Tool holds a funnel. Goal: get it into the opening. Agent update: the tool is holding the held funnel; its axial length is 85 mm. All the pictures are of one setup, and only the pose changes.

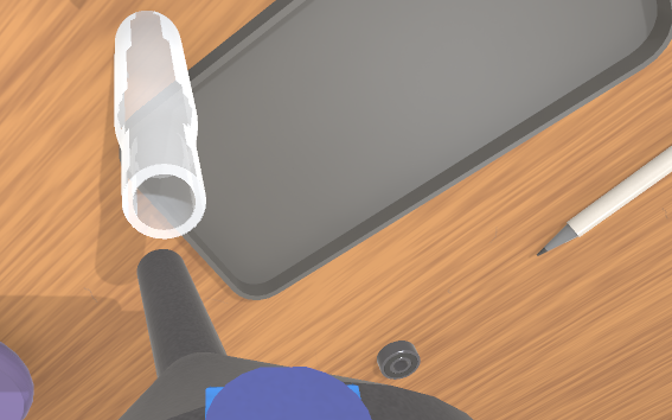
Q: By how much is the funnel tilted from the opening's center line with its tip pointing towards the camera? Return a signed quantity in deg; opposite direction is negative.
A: -5

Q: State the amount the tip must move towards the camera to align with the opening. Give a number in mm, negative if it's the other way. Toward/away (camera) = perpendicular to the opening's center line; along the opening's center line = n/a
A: 1.8

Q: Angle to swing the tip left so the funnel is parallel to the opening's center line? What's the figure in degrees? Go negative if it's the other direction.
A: -7

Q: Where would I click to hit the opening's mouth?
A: (164, 203)

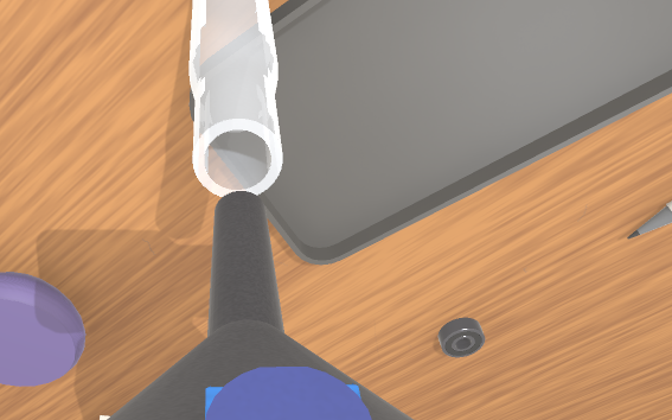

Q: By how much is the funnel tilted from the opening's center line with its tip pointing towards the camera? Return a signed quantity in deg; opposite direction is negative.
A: 0

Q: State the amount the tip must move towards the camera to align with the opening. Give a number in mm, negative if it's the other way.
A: 0.0

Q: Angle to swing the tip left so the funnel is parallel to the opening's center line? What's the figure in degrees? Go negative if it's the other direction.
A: 0

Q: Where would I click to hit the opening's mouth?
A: (237, 161)

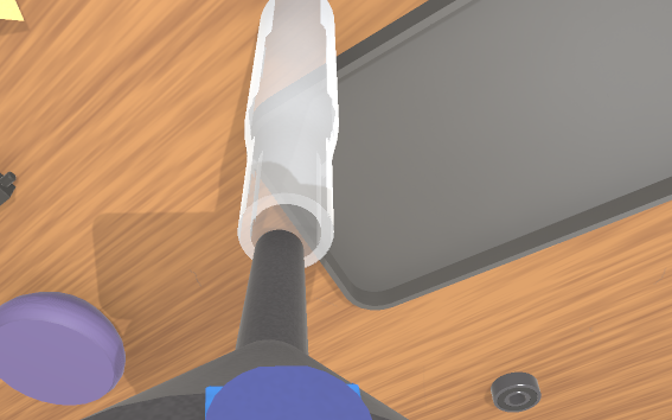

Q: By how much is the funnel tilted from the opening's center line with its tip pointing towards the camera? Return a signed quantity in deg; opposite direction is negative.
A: -7

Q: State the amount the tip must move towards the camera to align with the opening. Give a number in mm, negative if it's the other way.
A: 3.3

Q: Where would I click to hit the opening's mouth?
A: (285, 234)

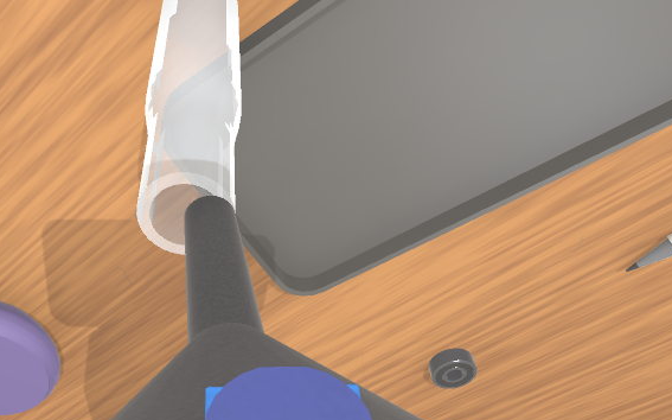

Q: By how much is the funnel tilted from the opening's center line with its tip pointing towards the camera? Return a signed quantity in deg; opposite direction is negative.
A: -1

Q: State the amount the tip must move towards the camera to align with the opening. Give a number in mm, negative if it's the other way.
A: -0.4

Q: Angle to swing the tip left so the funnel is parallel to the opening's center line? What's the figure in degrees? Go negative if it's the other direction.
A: -6

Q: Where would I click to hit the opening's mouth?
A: (186, 215)

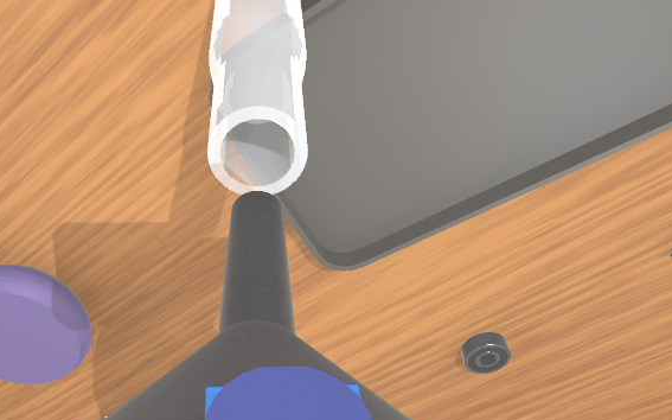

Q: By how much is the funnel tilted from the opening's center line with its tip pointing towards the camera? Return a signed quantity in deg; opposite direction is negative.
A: 0

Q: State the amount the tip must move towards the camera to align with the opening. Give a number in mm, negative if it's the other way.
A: 8.5

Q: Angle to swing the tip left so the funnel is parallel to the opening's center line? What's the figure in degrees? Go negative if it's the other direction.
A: 0

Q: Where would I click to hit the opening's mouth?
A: (257, 154)

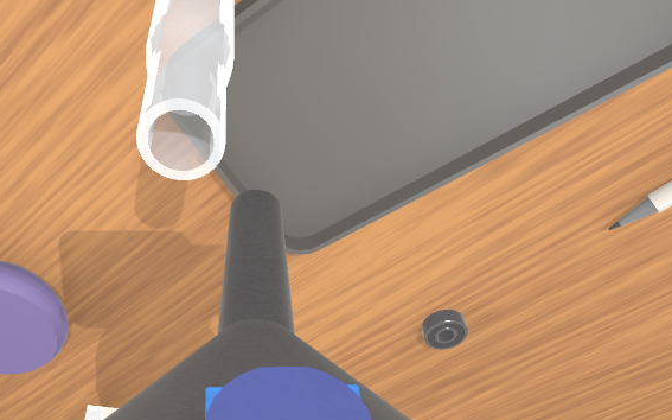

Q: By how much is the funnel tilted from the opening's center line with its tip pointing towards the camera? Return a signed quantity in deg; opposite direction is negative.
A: 0

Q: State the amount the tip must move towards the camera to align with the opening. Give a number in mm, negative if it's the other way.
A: 1.0

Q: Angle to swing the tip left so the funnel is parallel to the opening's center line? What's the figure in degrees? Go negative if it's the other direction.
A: 1

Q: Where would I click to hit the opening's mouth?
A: (181, 141)

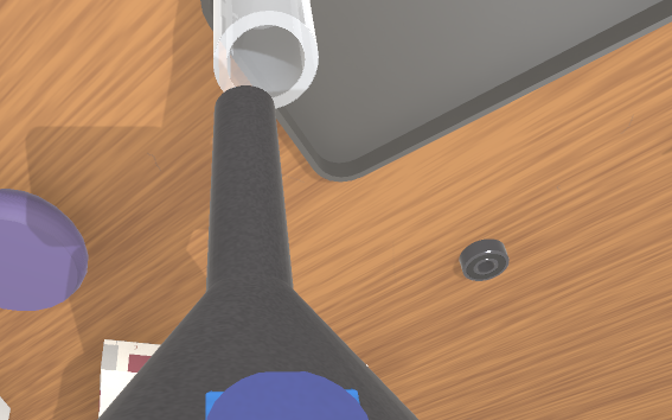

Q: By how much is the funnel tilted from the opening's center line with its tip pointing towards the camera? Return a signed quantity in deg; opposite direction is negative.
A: 9

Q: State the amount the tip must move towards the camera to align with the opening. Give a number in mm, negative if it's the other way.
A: -2.9

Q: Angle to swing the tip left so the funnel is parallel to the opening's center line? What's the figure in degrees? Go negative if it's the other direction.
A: 1

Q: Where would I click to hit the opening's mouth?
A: (265, 63)

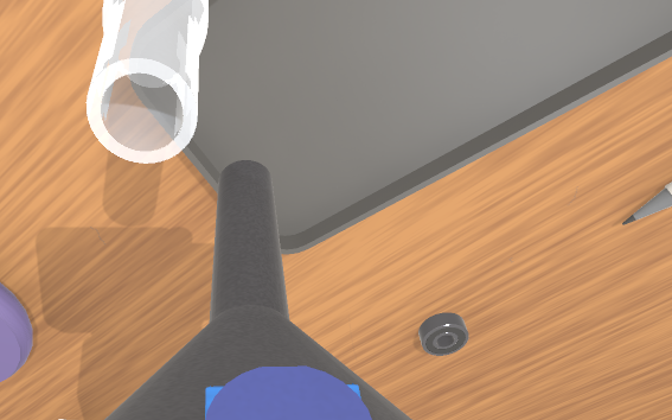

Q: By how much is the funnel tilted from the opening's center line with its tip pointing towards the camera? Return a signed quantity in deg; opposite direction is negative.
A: 5

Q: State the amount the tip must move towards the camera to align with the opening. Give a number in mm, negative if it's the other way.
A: 11.6

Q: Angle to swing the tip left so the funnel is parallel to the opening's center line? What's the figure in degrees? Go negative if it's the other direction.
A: 1

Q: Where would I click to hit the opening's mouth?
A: (142, 114)
